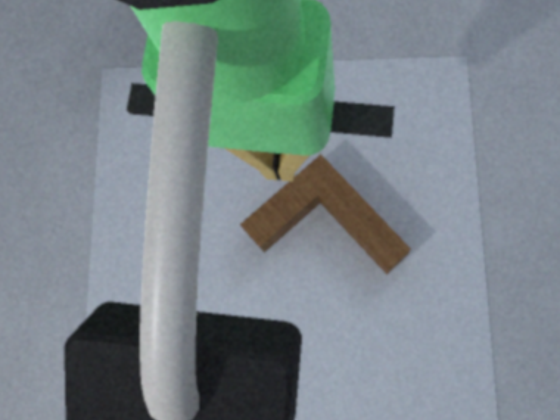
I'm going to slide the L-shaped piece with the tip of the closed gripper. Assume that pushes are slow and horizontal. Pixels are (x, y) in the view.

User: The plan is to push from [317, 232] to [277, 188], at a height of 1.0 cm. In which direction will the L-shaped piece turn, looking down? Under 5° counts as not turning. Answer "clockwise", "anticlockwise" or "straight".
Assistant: clockwise
